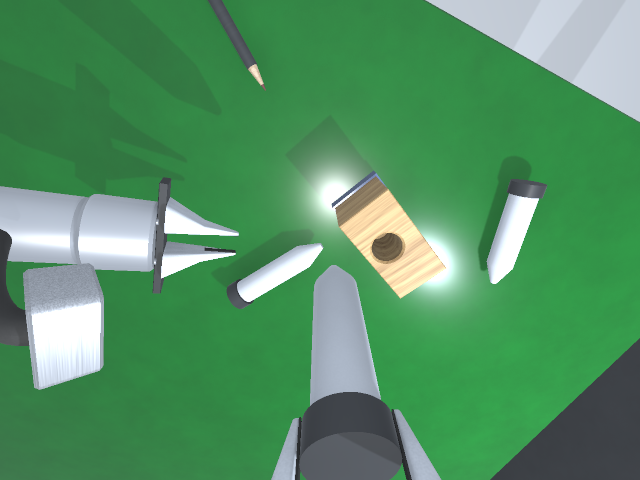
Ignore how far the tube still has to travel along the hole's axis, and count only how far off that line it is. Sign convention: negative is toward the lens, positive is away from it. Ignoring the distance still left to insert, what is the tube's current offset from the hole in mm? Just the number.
-28.2

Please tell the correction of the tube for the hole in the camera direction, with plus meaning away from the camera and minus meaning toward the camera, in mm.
+28.2 mm

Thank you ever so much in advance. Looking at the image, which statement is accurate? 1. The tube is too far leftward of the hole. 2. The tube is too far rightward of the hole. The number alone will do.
1

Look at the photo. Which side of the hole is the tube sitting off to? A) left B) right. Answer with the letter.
A
